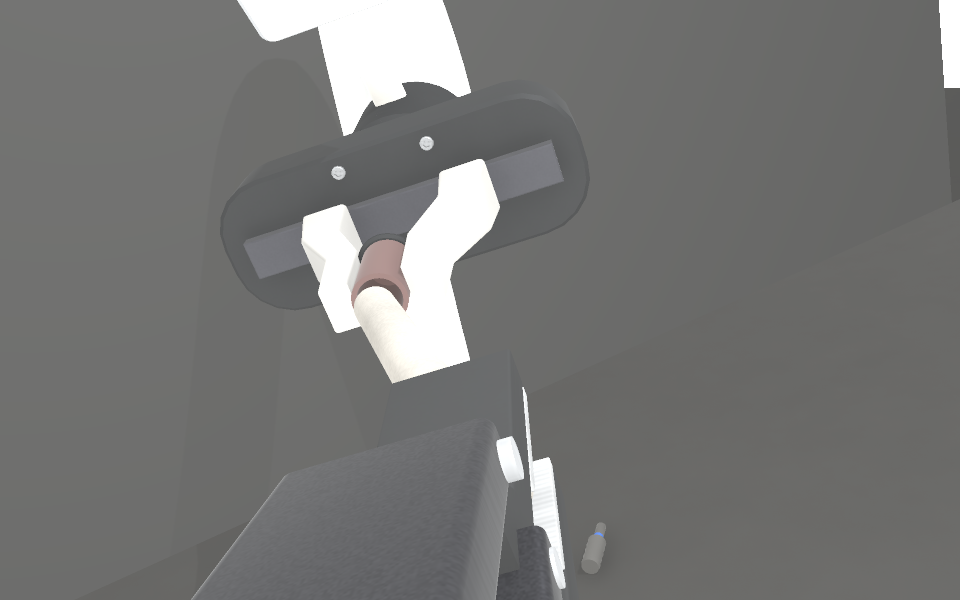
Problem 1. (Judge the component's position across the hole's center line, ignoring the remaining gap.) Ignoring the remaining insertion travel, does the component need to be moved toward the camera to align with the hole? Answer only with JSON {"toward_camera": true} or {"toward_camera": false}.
{"toward_camera": false}
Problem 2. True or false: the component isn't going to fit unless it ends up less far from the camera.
False
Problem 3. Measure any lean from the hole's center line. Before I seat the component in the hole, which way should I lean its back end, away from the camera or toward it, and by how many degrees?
Away from the camera, by 14 degrees.
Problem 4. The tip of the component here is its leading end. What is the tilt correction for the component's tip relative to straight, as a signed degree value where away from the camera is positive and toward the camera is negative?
-14°
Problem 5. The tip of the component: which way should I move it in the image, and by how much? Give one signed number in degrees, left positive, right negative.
-12°
